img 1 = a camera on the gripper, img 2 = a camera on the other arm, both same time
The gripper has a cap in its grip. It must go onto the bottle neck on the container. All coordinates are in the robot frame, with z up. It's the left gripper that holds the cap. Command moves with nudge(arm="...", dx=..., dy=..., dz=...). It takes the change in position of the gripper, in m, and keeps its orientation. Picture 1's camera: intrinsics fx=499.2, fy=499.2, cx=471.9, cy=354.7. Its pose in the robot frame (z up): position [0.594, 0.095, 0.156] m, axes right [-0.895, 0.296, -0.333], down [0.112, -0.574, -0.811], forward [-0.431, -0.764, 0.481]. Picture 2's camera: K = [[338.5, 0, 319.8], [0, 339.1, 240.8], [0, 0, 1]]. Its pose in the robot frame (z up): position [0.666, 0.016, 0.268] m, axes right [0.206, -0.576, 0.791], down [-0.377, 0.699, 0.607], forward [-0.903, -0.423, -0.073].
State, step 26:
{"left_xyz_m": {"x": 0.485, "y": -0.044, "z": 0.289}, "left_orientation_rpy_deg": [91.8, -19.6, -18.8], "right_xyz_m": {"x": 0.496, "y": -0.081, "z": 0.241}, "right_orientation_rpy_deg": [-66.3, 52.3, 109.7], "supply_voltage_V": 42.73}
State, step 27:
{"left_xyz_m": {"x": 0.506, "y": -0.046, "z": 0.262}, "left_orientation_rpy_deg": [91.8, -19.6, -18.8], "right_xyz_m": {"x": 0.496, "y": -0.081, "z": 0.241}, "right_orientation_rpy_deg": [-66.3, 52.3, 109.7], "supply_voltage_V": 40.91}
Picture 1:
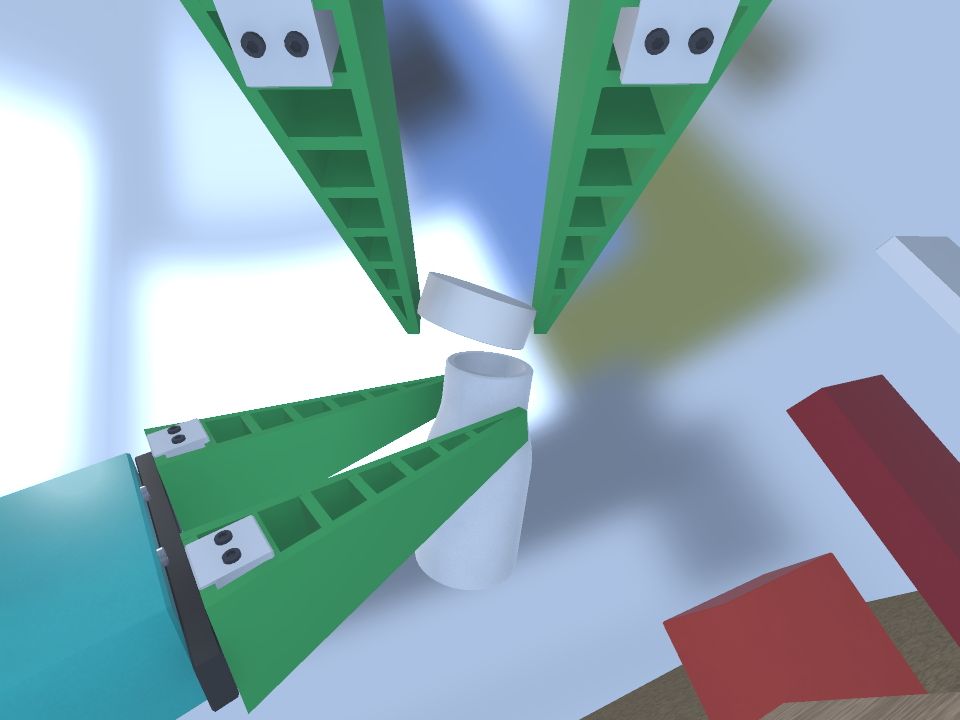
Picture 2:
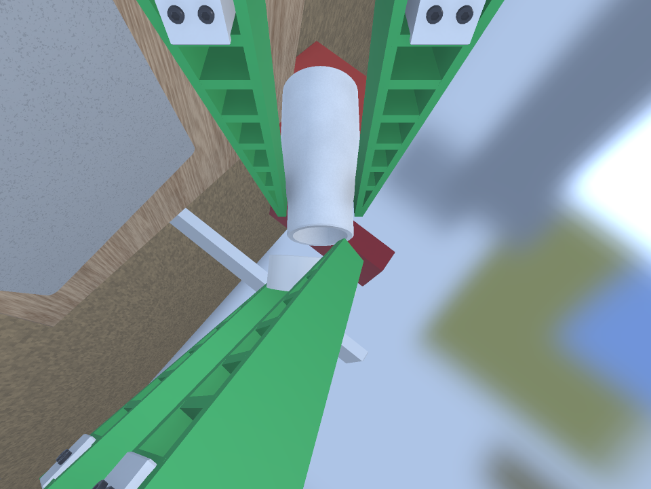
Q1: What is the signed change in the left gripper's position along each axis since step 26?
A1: {"x": 0.021, "y": -0.002, "z": -0.027}
